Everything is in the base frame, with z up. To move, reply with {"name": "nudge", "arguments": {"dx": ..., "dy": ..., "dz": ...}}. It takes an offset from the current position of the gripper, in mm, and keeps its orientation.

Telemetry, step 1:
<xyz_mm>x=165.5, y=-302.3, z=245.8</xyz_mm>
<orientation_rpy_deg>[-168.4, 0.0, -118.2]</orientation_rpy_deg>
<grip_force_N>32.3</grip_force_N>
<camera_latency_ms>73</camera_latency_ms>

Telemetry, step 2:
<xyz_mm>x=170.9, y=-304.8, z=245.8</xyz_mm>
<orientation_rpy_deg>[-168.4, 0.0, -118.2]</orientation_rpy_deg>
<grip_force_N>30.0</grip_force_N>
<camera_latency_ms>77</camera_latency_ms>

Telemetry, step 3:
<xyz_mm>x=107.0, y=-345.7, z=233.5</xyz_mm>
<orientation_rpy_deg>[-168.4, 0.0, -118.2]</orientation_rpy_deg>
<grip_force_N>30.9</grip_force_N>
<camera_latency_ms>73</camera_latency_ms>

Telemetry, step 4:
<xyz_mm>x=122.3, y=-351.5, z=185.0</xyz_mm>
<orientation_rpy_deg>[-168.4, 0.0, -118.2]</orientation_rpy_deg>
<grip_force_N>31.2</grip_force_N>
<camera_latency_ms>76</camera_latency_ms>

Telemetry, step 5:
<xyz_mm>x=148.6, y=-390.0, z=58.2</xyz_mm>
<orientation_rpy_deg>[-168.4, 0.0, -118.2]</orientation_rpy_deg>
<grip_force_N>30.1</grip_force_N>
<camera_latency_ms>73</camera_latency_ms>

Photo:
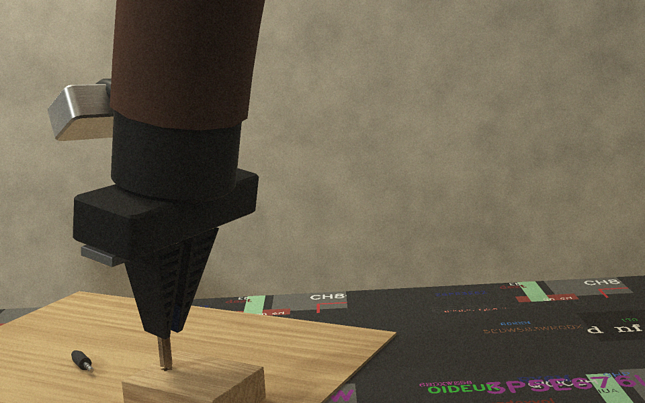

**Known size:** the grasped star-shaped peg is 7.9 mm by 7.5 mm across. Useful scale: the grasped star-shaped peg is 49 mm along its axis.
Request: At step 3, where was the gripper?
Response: x=107.0, y=-345.7, z=233.5
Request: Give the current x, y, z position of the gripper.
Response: x=148.6, y=-390.0, z=58.2
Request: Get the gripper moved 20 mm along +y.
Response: {"name": "nudge", "arguments": {"dx": 0.0, "dy": 20.0, "dz": 0.0}}
